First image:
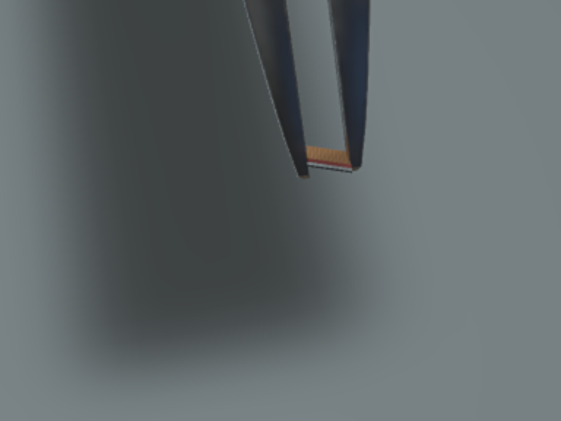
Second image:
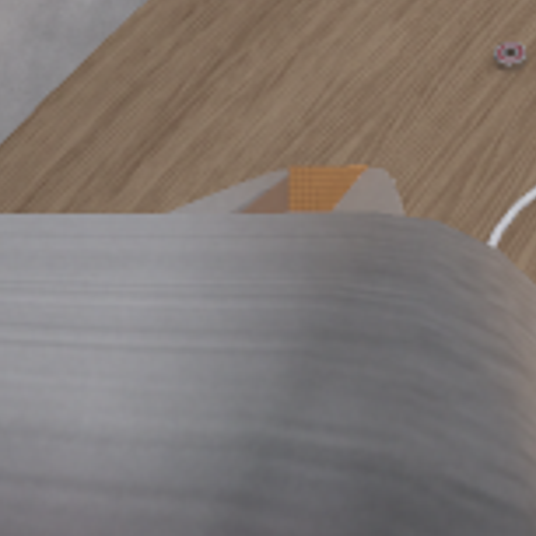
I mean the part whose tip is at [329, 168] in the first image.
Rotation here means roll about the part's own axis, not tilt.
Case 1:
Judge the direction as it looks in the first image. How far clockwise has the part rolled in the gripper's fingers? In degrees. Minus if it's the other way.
18
